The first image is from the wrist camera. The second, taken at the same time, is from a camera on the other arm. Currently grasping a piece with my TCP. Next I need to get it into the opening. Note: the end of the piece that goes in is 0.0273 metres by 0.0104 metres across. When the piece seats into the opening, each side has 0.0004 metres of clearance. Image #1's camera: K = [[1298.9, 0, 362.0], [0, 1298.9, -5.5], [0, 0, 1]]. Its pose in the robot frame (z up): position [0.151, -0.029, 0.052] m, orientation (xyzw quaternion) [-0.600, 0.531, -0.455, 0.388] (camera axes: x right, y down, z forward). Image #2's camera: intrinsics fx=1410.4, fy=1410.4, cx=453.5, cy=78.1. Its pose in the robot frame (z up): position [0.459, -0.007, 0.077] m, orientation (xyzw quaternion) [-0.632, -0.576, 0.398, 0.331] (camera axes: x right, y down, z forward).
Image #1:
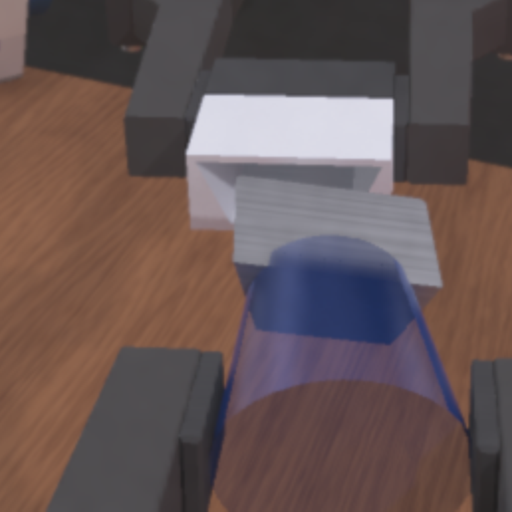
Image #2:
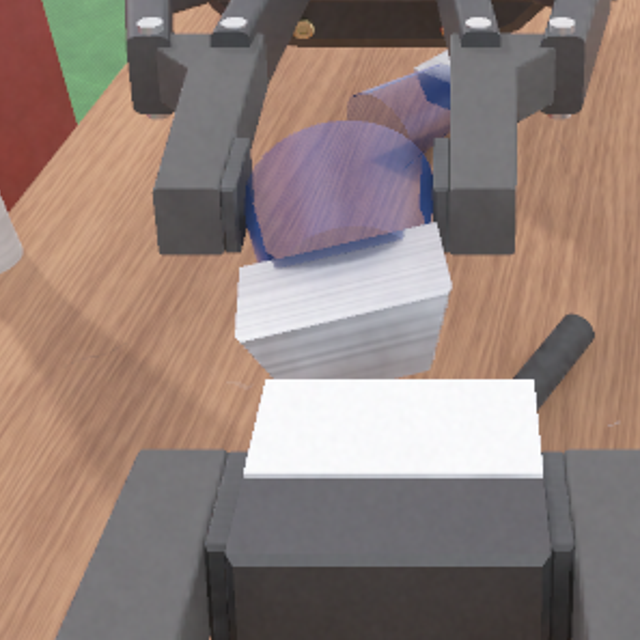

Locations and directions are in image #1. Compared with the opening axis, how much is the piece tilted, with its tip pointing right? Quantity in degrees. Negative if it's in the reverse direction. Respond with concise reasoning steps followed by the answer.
Tip at (324, 215)
30 mm back along its center line: (335, 358)
If it were straight, that would be at (307, 357)
The difference has a component of 27.5 px right
At about 8.15 px/mm, that's 27.5 / 8.15 = 3.4 mm
Its rear end leans asin(3.4 / 30) = 7° that way, so its tip points left
So: -7
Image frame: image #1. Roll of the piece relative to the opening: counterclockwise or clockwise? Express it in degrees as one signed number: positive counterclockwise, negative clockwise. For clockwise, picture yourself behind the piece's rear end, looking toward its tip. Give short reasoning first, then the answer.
Across its tip, its midline runs from (237, 204) to (409, 226)
Matched to the opening, that would run from (236, 219) to (411, 212)
So it's rolled about 11° clockwise
So: -11
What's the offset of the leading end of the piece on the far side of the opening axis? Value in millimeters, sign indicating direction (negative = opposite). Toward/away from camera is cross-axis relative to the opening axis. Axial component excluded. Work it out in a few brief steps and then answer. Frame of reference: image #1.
Image #1: tip at (324, 215), opening at (289, 194)
Image #2: tip at (353, 352), opening at (400, 430)
Let g be the gap along the axis, d the offset away from image #1's camera, and s the offset to the right in image #1
s ≈ 5.6 mm
In image #1 it looks 2.1 mm out along the axis: 0.56 g + 0.83 d - 0.02 s = 2.1
In image #2 it looks 9.0 mm out along the axis: 0.55 g - 0.82 d - 0.16 s = 9.0
Solving: g = 11.0 mm, d = -4.7 mm
So: -4.7
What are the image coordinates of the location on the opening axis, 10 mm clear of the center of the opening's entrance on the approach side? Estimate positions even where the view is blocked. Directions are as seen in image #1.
(282, 233)
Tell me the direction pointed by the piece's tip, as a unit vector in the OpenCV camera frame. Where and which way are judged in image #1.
[-0.07, -0.43, 0.90]
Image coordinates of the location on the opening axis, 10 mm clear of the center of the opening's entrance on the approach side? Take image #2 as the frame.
(403, 384)
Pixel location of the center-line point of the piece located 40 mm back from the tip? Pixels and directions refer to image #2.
(341, 218)
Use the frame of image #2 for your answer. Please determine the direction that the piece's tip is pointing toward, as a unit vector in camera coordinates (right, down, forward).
[0.11, 0.32, -0.94]
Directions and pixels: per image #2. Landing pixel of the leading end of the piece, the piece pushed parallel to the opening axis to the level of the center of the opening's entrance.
(347, 400)
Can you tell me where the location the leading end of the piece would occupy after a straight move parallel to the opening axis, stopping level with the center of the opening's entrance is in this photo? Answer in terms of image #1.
(329, 173)
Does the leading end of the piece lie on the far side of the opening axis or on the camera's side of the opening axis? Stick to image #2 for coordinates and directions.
camera's side
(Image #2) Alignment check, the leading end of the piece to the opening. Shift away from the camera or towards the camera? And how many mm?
away, 3.4 mm
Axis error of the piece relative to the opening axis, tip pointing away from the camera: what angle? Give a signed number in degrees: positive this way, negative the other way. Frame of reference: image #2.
-1
